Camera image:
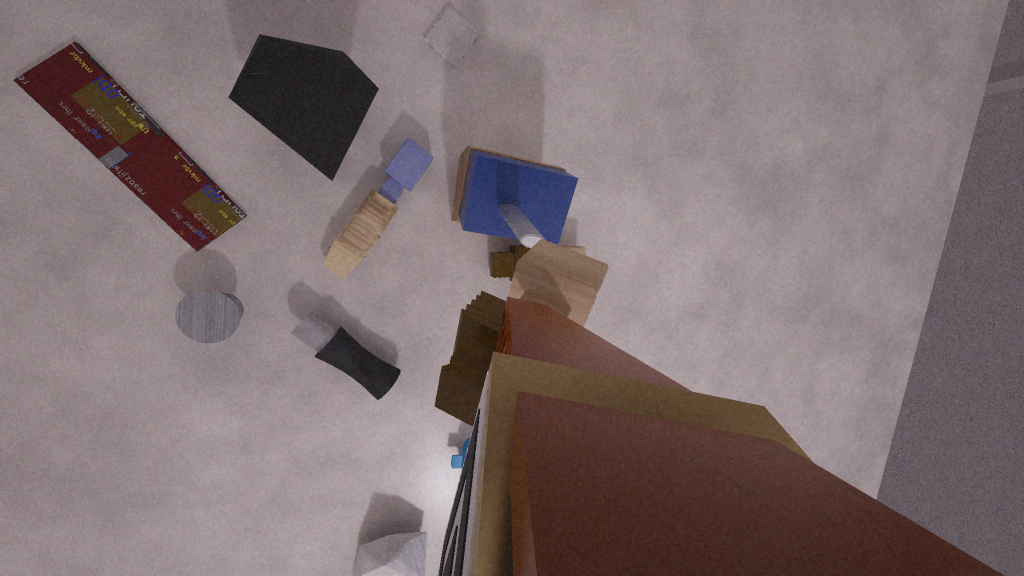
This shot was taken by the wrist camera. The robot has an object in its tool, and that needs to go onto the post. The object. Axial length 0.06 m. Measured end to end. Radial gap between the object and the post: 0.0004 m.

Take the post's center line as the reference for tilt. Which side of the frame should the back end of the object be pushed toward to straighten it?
Right
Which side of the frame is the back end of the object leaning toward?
Left
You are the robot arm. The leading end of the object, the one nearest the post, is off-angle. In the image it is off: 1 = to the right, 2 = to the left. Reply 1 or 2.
1
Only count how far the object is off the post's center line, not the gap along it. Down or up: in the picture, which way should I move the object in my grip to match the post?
down
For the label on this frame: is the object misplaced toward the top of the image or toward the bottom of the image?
Top
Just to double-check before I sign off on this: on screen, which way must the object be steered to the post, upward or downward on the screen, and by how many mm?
Downward, 2.2 mm
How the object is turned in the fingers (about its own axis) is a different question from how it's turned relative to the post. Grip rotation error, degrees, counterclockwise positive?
-2°
